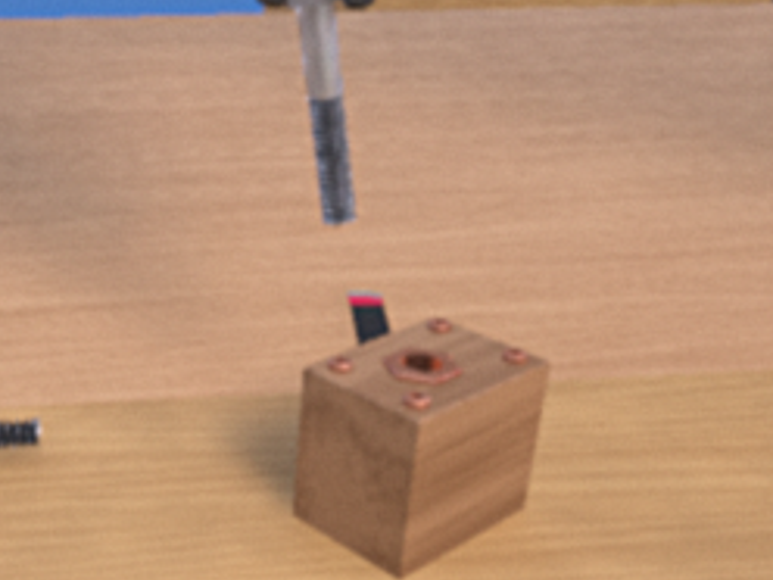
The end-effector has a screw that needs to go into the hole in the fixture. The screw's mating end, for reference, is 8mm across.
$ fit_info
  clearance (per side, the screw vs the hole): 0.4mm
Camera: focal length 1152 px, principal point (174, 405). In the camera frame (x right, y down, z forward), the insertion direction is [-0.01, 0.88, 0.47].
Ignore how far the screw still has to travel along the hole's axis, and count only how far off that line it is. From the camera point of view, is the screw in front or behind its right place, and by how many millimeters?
Behind, 24.3 mm
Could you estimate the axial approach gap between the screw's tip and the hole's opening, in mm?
21.7 mm
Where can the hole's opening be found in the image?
(422, 362)
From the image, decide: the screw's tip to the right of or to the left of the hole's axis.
left
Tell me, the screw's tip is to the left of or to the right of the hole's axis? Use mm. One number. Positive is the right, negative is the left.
-20.7
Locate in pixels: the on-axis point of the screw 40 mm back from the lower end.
(318, 36)
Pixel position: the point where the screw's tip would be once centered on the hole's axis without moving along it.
(434, 265)
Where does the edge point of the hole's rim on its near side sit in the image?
(421, 371)
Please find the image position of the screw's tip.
(339, 219)
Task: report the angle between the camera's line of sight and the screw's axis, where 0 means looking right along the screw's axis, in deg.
71°
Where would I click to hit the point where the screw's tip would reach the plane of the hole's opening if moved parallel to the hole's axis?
(332, 309)
